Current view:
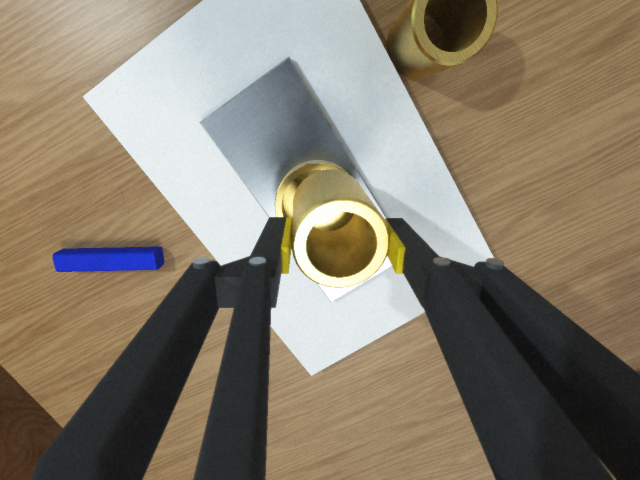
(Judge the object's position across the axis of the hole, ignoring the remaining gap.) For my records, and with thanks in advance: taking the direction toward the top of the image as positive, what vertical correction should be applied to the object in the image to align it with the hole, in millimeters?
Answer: -3.0 mm

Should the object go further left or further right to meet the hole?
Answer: left

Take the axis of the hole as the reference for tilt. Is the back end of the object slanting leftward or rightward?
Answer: It slants rightward.

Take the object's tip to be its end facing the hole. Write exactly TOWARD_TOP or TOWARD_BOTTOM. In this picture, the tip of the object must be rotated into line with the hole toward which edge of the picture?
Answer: TOWARD_BOTTOM

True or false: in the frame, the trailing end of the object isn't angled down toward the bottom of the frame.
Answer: False
